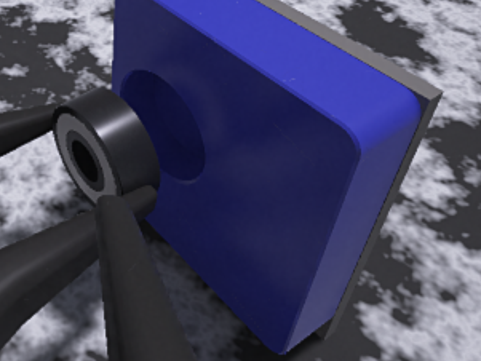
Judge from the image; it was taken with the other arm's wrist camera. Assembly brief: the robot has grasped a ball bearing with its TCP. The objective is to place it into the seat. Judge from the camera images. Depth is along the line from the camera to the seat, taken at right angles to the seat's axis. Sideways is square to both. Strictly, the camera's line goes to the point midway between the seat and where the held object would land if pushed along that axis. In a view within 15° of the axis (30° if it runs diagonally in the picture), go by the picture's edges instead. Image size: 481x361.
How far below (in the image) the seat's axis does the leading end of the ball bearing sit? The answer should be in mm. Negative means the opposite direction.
-1.3
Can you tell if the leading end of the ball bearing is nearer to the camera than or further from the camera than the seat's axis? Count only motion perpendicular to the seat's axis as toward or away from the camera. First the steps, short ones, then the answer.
Leading end at [120, 142], seat at [159, 126]
Gap along the axis ≈ 13.7 mm
Pushed straight in, it lands at [154, 124]
Its miss has a component of 3.7 px further from the camera
Scale that way ≈ 1.57 px/mm
Offset = 3.7 / 1.57 = 2.4 mm
So: further
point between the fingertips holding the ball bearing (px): [107, 150]
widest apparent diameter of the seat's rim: 123 px
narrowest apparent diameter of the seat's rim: 61 px
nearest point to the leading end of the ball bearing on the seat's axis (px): [125, 144]
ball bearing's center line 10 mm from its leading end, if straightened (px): [95, 155]
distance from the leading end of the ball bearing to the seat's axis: 2.7 mm
